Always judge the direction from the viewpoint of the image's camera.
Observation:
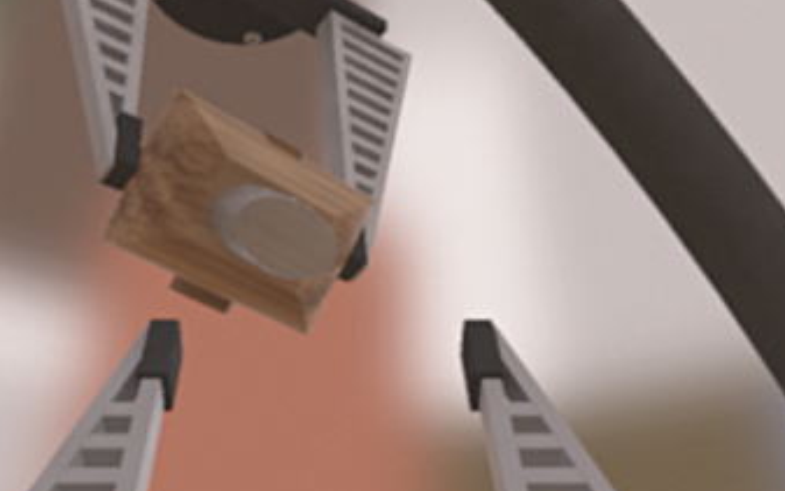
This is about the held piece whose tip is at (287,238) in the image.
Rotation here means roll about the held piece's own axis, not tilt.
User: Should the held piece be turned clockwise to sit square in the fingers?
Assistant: No
